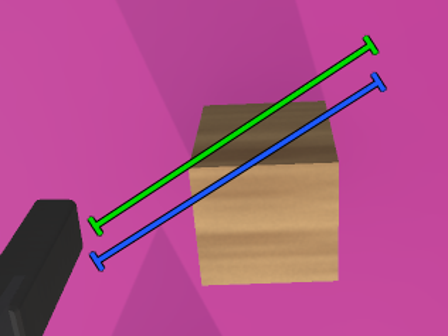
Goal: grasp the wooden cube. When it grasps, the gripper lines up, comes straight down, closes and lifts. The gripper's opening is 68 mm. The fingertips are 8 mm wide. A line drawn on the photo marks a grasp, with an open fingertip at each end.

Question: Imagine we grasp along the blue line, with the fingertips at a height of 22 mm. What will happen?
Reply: It slips out as the fingers close.
